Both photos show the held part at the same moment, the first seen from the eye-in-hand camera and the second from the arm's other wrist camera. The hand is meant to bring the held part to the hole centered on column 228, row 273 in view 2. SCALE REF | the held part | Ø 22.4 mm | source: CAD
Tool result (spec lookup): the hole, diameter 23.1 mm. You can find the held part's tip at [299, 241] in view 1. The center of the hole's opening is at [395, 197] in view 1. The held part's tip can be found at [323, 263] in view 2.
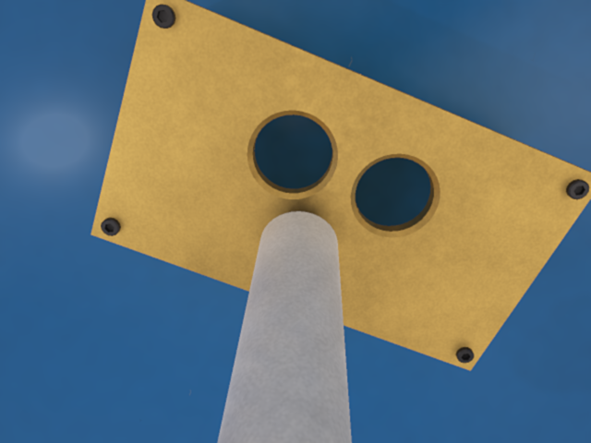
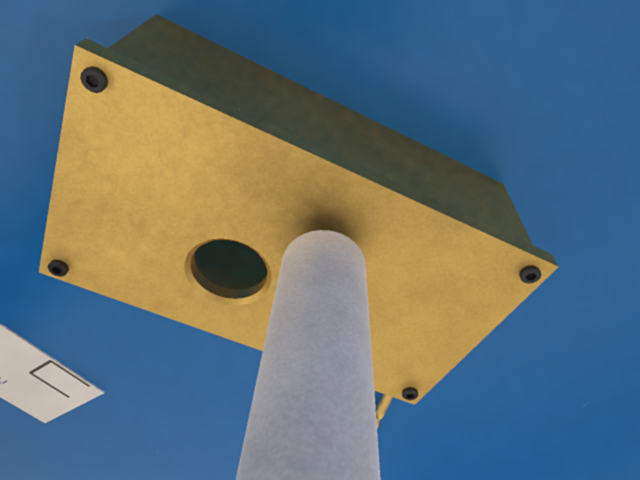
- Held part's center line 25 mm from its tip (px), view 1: [295, 296]
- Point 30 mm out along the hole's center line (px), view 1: [416, 240]
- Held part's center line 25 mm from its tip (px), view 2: [319, 322]
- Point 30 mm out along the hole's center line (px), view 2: [202, 353]
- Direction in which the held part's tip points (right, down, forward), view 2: [0.04, -0.49, 0.87]
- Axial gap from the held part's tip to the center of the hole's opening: 5.8 mm
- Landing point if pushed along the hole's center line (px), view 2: [324, 249]
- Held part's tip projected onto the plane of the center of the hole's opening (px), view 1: [299, 233]
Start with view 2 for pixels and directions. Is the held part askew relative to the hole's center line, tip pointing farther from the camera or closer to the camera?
Farther
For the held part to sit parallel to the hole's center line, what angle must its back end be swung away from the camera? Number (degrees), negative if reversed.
7
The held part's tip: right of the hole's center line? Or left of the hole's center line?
Right
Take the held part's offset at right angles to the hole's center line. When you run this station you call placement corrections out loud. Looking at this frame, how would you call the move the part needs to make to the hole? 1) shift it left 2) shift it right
1
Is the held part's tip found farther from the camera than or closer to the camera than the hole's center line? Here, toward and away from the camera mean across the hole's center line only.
Closer
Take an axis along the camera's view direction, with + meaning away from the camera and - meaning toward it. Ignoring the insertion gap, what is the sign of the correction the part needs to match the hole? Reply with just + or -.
+
